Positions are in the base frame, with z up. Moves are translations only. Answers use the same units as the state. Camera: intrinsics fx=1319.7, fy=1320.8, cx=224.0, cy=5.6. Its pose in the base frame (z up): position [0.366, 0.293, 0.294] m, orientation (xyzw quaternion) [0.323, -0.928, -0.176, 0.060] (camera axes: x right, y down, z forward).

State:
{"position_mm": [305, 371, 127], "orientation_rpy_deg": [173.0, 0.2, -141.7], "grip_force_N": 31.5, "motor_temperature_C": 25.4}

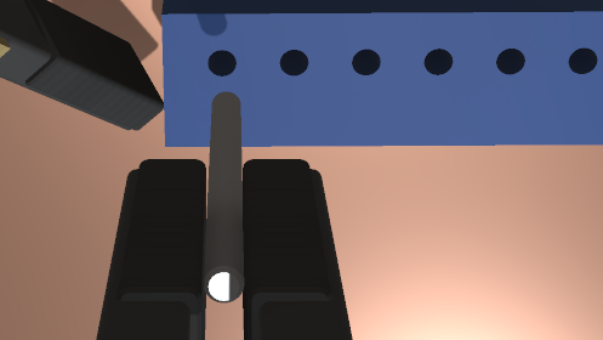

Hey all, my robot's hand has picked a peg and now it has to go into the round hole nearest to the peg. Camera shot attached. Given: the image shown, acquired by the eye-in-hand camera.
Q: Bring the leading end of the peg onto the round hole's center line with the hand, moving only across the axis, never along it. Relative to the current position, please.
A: [-1, 3, 0]

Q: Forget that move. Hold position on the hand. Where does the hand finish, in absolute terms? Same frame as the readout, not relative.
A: [305, 371, 127]
